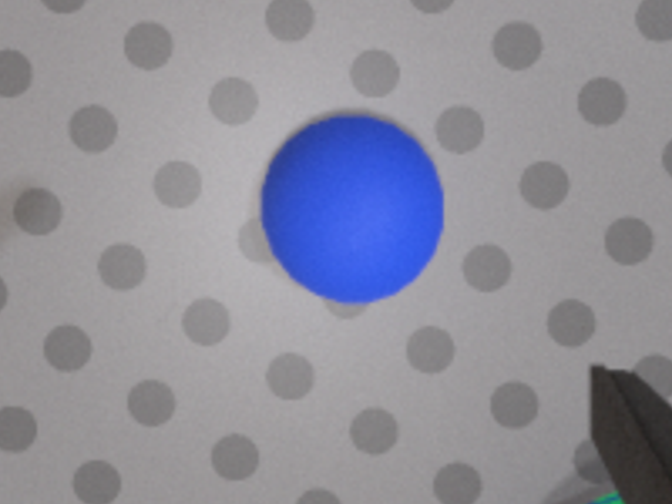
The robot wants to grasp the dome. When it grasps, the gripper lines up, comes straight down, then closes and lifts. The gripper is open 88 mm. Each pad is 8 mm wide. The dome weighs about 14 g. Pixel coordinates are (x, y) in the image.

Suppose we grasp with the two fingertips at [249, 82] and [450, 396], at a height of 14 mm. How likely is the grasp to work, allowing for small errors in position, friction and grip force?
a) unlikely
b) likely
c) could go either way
a
